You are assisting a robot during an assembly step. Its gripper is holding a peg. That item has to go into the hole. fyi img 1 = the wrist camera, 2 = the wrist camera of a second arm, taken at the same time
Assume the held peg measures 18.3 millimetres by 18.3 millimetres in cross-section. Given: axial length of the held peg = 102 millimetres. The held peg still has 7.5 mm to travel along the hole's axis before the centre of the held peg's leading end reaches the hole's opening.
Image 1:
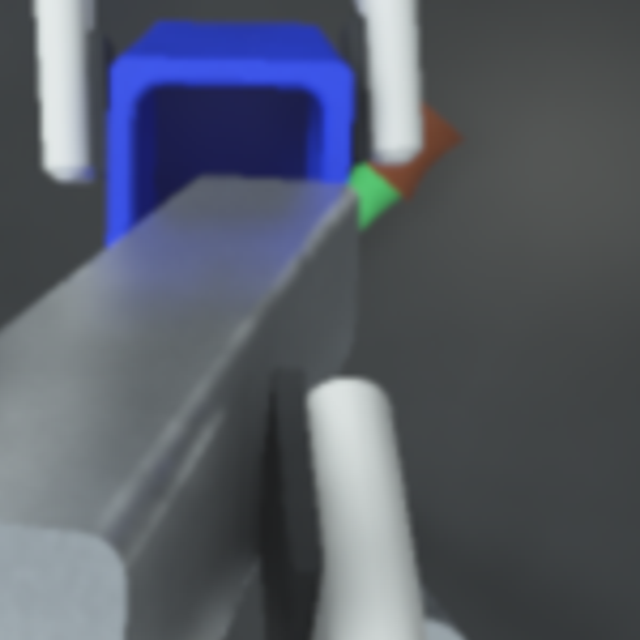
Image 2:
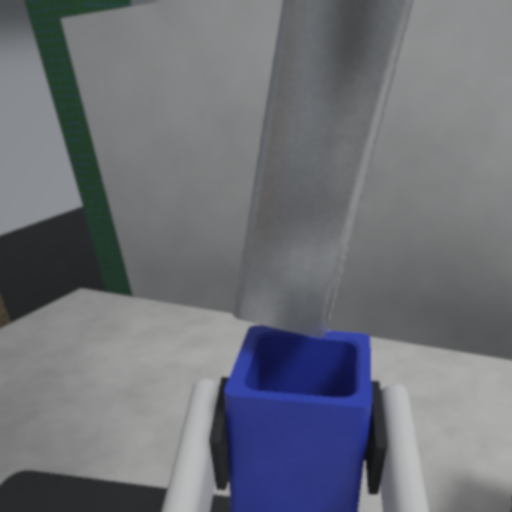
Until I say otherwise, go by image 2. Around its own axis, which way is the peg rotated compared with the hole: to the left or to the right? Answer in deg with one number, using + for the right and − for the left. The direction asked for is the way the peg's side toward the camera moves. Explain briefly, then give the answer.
Across its leading end, its midline runs from (240, 297) to (327, 317)
Matched to the hole, that would run from (240, 297) to (327, 317)
So it's rolled about 0°
Final answer: 0

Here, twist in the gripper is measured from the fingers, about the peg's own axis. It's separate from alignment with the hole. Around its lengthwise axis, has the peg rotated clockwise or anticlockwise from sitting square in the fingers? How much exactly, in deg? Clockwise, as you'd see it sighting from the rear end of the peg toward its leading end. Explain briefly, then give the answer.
Across its leading end, its midline runs from (240, 297) to (327, 317)
Square in the fingers, that would run from (240, 297) to (327, 317)
So it's rolled about 0°
Final answer: 0 degrees

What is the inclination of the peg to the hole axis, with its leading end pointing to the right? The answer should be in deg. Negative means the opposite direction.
-10

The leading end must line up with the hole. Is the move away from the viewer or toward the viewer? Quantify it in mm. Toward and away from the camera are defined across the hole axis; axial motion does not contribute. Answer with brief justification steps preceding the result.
Leading end at (283, 307), hole at (303, 361)
Gap along the axis ≈ 7.5 mm
Pushed straight in, it lands at (283, 339)
Its miss has a component of 21.2 px away from the viewer
Scale that way ≈ 2.55 px/mm
Offset = 21.2 / 2.55 = 8.3 mm
Final answer: 8.3 mm toward
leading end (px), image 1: (271, 264)
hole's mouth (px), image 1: (227, 179)
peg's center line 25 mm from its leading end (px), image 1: (229, 318)
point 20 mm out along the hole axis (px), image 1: (225, 209)
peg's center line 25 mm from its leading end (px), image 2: (309, 186)
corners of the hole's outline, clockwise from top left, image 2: (260, 331), (357, 339), (356, 397), (241, 387)
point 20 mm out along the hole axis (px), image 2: (307, 266)
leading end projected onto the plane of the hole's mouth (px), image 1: (270, 250)
